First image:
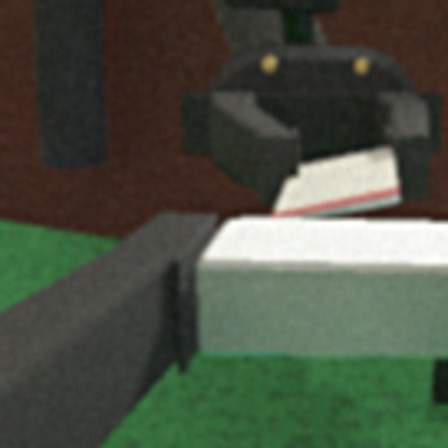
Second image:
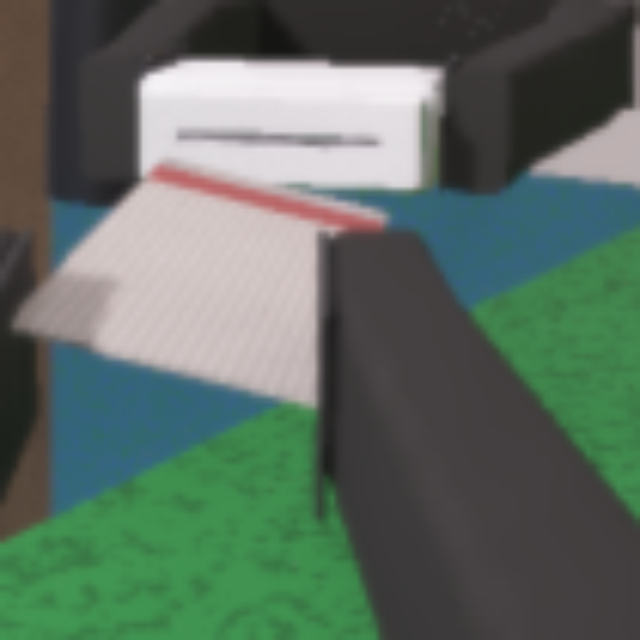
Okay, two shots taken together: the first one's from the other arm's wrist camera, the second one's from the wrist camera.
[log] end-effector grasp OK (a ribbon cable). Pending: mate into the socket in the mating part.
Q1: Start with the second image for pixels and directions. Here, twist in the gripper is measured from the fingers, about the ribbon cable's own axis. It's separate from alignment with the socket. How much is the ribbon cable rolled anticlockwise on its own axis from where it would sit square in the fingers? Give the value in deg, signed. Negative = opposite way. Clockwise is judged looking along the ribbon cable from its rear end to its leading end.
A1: -13
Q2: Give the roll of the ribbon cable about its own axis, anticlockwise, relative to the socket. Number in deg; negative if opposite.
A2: -13
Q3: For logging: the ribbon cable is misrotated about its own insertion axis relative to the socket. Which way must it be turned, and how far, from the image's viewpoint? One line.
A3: counterclockwise 13 degrees
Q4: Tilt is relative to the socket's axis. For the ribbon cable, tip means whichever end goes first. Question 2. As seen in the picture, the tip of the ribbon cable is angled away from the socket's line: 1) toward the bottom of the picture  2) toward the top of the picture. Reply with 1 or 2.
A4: 2
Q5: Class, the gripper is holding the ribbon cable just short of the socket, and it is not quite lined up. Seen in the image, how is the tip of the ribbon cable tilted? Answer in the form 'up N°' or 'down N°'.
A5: up 3°
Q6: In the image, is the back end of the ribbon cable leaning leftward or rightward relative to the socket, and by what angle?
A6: Rightward, 4°
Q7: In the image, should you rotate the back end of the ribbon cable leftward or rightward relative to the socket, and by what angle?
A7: Leftward, 4°
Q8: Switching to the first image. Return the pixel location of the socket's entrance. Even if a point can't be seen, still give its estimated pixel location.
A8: (351, 253)
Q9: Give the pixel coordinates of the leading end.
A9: (334, 213)
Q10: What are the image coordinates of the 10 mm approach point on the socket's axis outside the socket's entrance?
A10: (356, 234)
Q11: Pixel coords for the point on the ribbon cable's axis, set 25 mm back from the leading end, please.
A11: (338, 185)
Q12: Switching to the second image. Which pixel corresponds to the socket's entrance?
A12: (278, 141)
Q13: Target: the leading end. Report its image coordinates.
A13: (276, 188)
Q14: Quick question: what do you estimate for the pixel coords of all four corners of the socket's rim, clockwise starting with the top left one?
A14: (177, 131), (380, 139), (380, 150), (177, 142)
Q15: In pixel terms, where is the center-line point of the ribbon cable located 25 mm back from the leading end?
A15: (238, 249)
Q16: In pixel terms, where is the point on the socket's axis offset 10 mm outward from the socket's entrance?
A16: (261, 153)
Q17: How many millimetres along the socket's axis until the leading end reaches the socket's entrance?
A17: 25.9 mm
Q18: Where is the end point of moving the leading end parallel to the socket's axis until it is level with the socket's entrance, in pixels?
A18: (320, 151)
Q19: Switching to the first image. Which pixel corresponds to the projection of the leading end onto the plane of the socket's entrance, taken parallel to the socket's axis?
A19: (318, 259)
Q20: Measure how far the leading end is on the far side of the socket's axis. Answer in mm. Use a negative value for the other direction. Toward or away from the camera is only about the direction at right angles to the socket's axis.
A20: +2.6
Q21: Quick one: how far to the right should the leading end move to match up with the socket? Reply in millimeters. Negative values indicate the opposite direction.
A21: +5.1
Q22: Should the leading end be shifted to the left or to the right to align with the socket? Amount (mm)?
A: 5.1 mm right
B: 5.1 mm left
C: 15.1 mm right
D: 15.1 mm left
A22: A
